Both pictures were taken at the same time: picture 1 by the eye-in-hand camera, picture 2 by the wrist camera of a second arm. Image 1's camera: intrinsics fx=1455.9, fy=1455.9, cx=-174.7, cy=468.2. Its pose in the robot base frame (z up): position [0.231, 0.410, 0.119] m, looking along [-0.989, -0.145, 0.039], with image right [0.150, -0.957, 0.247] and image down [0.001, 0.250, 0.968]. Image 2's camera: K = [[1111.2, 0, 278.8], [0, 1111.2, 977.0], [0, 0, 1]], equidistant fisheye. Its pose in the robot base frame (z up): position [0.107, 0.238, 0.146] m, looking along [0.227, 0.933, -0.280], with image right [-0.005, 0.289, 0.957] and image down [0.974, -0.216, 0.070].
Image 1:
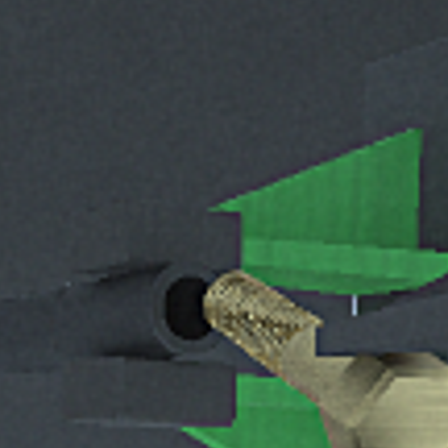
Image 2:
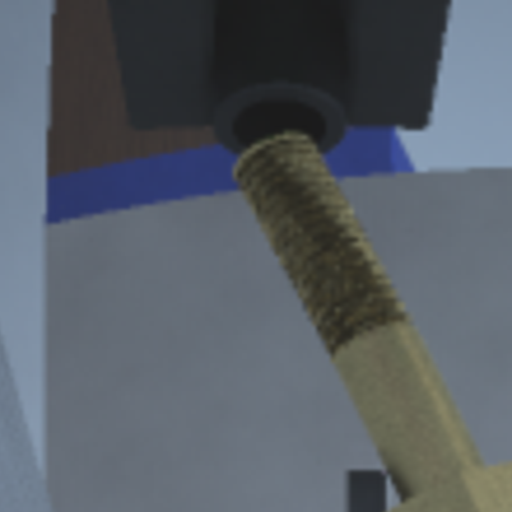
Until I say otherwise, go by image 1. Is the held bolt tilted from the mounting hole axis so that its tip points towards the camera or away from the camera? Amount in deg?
Away, 12°
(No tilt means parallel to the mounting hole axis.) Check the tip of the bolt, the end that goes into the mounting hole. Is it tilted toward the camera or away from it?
Away from it
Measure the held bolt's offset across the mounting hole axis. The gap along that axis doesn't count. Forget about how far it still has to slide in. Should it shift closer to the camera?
Yes
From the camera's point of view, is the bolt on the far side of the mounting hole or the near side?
The far side
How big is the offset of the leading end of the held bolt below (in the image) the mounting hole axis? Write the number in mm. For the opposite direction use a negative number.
0
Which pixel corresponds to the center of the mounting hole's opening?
(191, 308)
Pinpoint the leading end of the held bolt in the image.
(231, 300)
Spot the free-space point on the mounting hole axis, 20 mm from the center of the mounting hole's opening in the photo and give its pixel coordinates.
(287, 293)
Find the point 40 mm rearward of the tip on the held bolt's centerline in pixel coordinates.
(398, 419)
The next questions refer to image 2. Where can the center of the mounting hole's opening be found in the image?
(279, 128)
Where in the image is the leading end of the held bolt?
(271, 157)
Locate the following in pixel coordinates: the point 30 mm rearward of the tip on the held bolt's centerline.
(418, 432)
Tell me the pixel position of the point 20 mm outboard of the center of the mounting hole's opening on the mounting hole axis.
(280, 294)
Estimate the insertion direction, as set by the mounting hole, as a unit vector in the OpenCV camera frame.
[0.00, -1.00, -0.04]
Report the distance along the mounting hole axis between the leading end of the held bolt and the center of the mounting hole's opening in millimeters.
6 mm
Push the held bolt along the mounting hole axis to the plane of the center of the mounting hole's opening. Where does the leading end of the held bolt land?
(271, 113)
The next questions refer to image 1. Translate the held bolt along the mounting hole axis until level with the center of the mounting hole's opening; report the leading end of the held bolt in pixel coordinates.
(205, 304)
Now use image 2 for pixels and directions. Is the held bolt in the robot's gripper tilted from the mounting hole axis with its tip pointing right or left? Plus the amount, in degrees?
Left, 24°
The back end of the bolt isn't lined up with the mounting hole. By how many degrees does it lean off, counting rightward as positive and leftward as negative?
+24°
